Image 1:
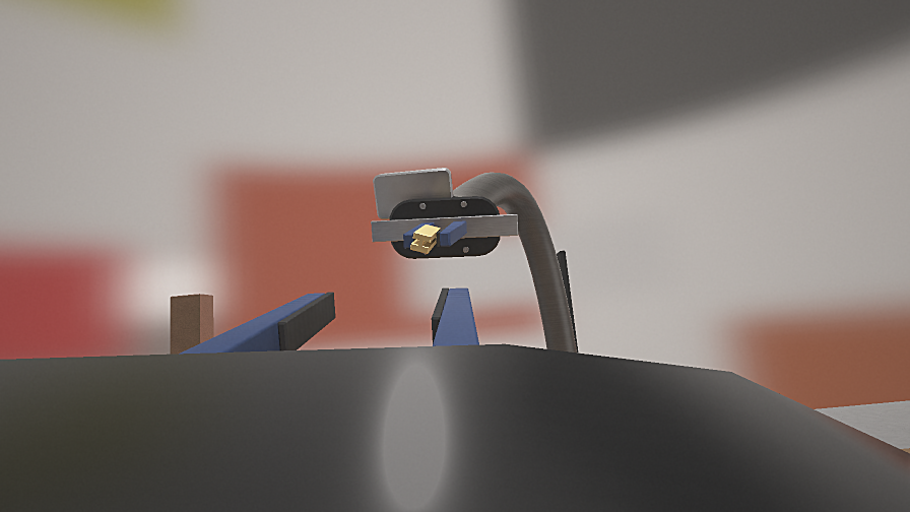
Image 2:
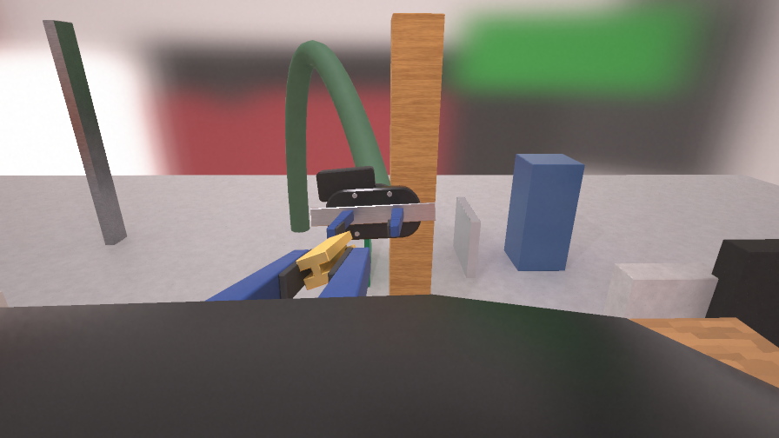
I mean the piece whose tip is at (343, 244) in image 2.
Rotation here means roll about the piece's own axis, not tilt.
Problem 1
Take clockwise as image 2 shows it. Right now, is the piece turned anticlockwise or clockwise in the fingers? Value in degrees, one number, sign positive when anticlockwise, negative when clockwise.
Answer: 17
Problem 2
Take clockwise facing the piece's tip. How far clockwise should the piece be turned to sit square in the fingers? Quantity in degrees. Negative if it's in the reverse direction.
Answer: -17
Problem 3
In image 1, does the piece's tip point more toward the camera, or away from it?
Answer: Toward
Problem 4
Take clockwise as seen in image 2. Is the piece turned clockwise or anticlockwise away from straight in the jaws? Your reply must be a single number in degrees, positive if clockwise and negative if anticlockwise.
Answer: -17
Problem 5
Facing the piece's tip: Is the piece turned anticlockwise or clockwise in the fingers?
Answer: Clockwise
